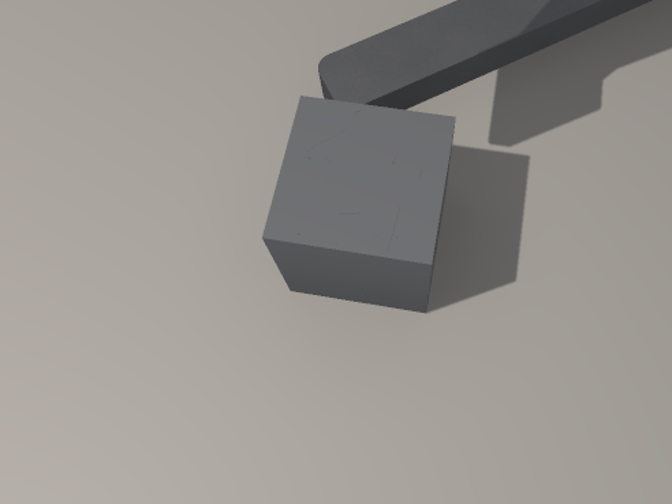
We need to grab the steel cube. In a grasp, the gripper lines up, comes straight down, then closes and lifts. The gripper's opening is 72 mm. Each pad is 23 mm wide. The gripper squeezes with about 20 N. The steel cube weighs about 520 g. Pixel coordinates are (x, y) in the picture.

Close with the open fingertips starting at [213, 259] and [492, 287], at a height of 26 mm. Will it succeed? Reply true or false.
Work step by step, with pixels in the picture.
Way in: clear.
The fingers overlap it by 14 mm from their tips.
Width at the pads: 40 mm
Once gripped, the pads press on it head-on.
Weight: about 520 g
Center of mass: [366, 210], 17 mm horizontally from the middle of where it's gripped
The pads can hold that.
Answer: true
